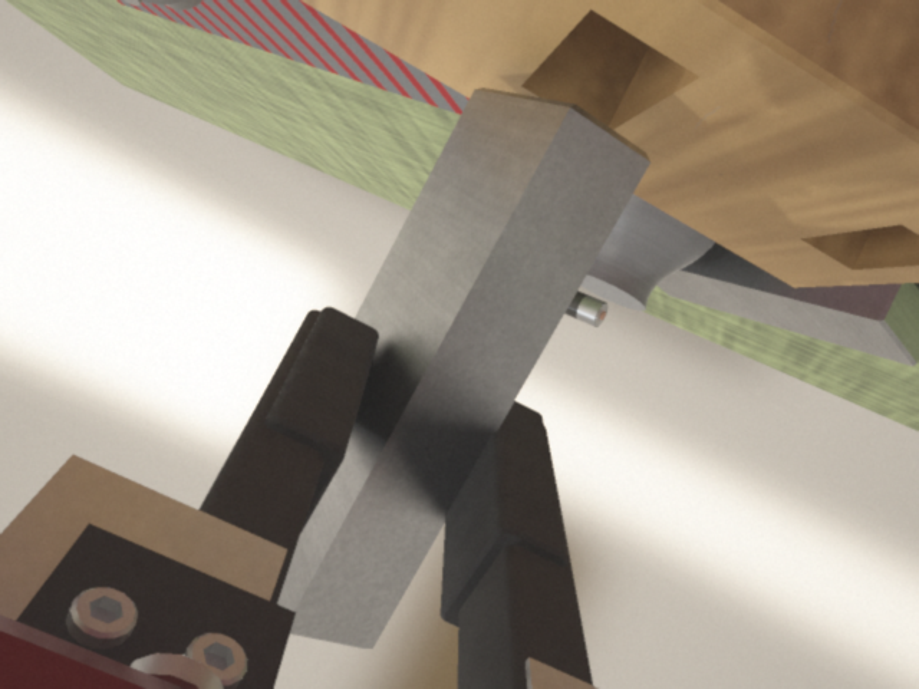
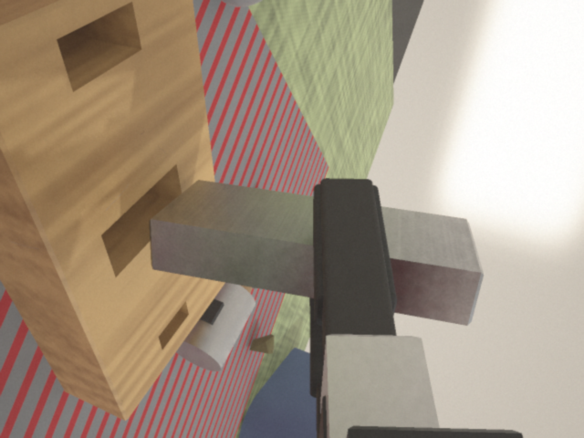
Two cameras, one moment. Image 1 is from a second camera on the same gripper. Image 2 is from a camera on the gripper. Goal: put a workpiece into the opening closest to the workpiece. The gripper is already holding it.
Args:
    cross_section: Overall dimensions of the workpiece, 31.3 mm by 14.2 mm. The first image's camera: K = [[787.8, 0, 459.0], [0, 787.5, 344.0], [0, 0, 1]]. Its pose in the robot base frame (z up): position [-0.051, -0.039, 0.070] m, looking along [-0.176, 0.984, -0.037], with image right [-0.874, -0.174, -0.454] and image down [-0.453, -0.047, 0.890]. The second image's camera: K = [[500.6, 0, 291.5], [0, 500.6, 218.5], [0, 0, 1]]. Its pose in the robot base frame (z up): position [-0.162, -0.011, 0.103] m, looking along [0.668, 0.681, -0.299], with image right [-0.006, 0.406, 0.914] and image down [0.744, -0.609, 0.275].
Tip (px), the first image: [557, 117]
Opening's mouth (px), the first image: [598, 82]
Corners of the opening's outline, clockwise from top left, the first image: [590, 9], [700, 77], [604, 135], [520, 86]
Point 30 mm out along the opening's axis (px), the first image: [500, 274]
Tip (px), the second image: [174, 220]
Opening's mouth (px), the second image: [147, 218]
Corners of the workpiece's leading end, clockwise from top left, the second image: [148, 220], [194, 182], [194, 220], [151, 264]
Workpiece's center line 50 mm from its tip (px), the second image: [351, 249]
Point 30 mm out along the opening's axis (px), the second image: [244, 250]
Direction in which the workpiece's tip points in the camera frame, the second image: [-0.98, -0.15, 0.16]
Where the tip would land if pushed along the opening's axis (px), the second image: [157, 215]
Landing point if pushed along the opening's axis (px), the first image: [575, 82]
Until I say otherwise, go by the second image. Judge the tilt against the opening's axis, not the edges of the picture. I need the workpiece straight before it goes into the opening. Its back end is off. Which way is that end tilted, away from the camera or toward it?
Away from the camera.
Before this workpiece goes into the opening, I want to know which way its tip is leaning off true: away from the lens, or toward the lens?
Toward the lens
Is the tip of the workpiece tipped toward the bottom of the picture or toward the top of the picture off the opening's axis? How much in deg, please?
Down, 8.6°
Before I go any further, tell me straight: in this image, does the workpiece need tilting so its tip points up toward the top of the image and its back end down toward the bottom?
Yes
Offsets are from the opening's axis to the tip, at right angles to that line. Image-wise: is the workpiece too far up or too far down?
Too far up
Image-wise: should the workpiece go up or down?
Down
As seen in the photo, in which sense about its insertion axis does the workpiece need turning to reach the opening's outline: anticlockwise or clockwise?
anticlockwise
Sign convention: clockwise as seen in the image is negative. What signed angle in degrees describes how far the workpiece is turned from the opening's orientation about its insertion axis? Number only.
-18.5
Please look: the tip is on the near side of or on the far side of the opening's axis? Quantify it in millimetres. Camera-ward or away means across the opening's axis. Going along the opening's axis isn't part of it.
Far side, 4.4 mm
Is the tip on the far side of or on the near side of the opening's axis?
Far side
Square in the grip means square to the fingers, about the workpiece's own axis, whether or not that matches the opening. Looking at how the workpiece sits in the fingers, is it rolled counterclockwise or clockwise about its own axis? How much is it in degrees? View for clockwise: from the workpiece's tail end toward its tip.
Clockwise, 18.5°
